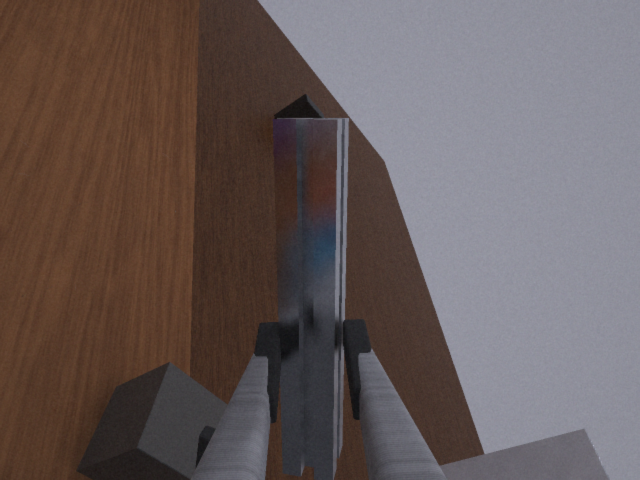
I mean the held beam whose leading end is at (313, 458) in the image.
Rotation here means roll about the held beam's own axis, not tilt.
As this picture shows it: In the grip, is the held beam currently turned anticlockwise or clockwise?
Clockwise
